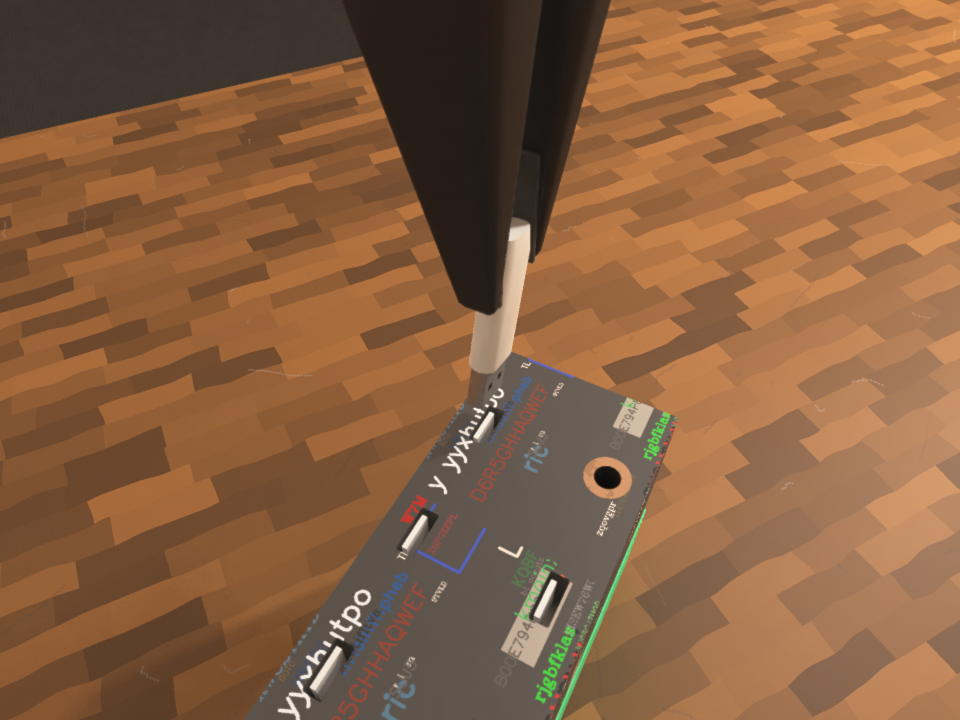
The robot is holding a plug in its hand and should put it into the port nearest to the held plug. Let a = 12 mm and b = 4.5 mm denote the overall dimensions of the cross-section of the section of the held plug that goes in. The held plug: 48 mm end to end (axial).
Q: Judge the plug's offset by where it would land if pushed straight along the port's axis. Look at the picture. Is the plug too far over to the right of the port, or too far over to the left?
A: left

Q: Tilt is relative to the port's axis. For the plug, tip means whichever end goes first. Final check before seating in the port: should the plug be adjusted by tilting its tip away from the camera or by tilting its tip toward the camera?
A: It should be adjusted by tilting its tip 11° away from the camera.

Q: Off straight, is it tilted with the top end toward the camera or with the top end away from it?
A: Top away

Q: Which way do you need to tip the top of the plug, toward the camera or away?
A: toward

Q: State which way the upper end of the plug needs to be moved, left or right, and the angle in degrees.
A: Left, 6 degrees

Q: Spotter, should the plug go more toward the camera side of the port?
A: Yes

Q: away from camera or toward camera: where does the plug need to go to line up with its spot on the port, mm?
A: toward camera, 1 mm

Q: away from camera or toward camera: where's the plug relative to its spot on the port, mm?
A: away from camera, 1 mm
